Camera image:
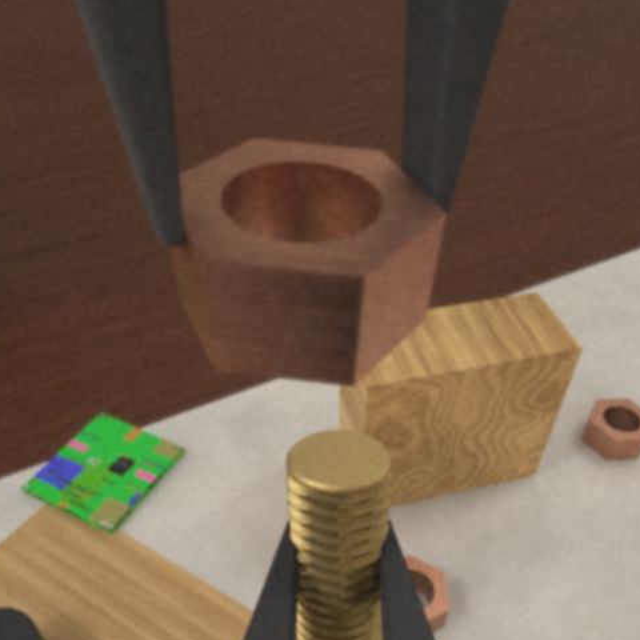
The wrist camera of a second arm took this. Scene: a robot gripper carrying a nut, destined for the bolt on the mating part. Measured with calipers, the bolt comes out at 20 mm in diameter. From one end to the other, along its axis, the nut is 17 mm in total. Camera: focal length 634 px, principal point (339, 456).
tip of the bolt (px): (338, 455)
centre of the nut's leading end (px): (301, 308)
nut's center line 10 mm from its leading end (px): (301, 247)
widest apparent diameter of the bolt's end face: 99 px
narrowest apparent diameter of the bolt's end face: 56 px
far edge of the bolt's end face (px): (337, 429)
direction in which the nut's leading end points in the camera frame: [-0.05, 0.65, 0.76]

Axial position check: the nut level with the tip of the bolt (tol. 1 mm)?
no
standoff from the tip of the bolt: 30 mm
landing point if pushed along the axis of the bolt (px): (307, 473)
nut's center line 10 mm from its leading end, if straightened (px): (298, 239)

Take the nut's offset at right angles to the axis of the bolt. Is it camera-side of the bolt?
Yes.

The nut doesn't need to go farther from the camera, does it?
Yes, it does.

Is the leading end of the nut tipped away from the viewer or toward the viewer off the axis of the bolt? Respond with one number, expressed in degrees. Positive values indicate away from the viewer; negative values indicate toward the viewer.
15.3

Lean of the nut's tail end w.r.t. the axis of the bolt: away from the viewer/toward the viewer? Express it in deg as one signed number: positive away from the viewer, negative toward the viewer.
-15.3

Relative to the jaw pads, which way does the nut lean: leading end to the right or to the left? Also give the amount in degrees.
right, 7.8°
